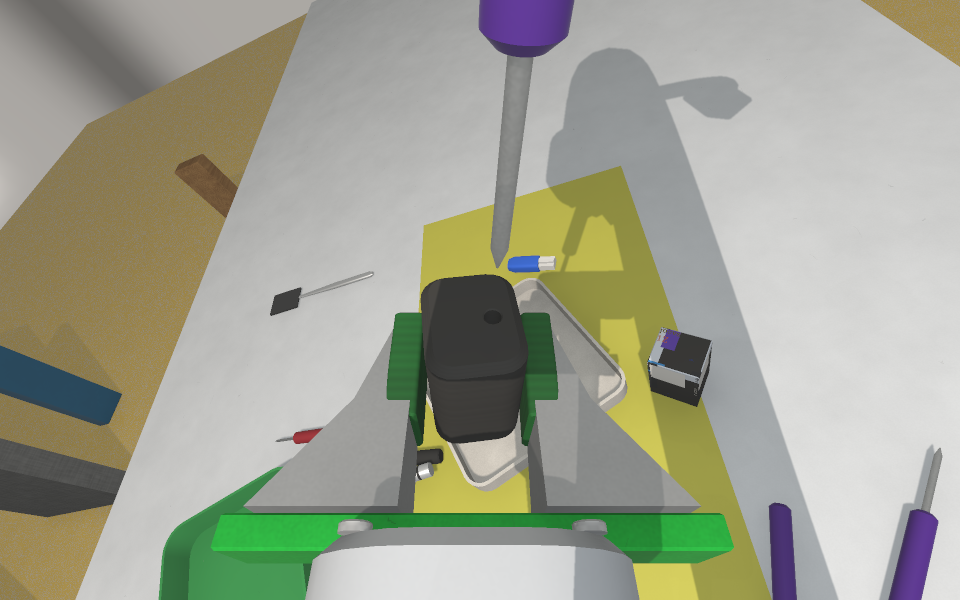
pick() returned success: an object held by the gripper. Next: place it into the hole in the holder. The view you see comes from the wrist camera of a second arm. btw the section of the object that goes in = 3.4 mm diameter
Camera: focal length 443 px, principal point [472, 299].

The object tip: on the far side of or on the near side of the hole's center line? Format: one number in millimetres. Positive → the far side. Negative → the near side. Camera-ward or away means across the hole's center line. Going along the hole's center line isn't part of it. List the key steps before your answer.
Tip at [497, 267], hole at [492, 316]
Gap along the axis ≈ 11.7 mm
Pushed straight in, it lands at [495, 305]
Its miss has a component of 10.6 px to the far side
Scale that way ≈ 3.68 px/mm
Offset = 10.6 / 3.68 = 2.9 mm
Answer: 2.9
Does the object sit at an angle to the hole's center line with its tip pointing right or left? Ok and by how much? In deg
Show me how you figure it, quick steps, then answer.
Tip at [497, 267]
30 mm back along its center line: [513, 118]
If it were straight, that would be at [505, 119]
The difference has a component of 8.1 px right
At about 7.06 px/mm, that's 8.1 / 7.06 = 1.1 mm
Its rear end leans asin(1.1 / 30) = 2° that way, so its tip points left
Answer: Left, 2 deg
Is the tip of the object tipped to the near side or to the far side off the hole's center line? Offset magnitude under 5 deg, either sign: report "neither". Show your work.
Tip at [497, 267]
30 mm back along its center line: [513, 118]
If it were straight, that would be at [505, 119]
The difference has a component of 0.7 px to the far side
At about 3.52 px/mm, that's 0.7 / 3.52 = 0.2 mm
Its rear end leans asin(0.2 / 30) = 0° that way
Answer: neither
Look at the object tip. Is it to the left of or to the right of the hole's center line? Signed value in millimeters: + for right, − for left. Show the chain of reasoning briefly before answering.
Tip at [497, 267], hole at [492, 316]
Gap along the axis ≈ 11.7 mm
Pushed straight in, it lands at [495, 305]
Its miss has a component of 2.0 px right
Scale that way ≈ 4.73 px/mm
Offset = 2.0 / 4.73 = 0.4 mm
Answer: 0.4
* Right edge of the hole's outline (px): [501, 316]
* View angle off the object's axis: 45 deg
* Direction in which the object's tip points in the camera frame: [-0.03, 0.65, 0.76]
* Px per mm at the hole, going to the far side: 3.8
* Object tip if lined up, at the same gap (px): [494, 278]
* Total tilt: 2 deg
